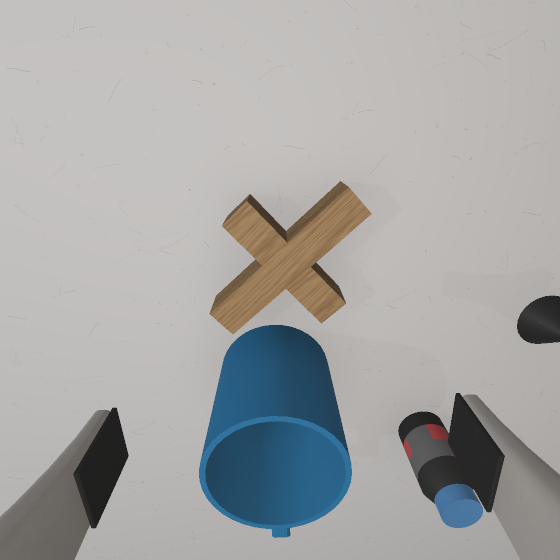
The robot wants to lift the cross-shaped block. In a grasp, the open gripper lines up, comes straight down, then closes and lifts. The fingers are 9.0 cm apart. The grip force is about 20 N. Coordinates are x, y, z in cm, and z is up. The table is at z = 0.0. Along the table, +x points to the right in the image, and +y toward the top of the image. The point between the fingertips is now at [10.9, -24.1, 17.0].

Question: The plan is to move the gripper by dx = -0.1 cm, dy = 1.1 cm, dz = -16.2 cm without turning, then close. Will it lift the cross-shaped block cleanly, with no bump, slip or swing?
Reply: No.

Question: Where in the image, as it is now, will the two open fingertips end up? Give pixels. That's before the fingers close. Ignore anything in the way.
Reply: [210, 238] and [344, 232]

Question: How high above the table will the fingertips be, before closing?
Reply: 0.9 cm

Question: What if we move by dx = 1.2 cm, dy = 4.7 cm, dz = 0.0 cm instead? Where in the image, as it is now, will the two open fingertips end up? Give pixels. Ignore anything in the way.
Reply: [144, 272] and [537, 256]

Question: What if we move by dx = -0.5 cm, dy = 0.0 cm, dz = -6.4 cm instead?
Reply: [168, 322] and [374, 313]

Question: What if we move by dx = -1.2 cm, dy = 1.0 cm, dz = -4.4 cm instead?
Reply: [131, 324] and [371, 314]

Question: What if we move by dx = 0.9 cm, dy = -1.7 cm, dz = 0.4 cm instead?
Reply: [158, 489] and [479, 476]

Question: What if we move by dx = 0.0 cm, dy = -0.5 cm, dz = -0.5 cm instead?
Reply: [132, 434] and [440, 421]

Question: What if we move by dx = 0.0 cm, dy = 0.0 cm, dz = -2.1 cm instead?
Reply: [147, 384] and [423, 373]

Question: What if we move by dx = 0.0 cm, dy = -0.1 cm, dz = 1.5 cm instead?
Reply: [99, 482] and [478, 466]
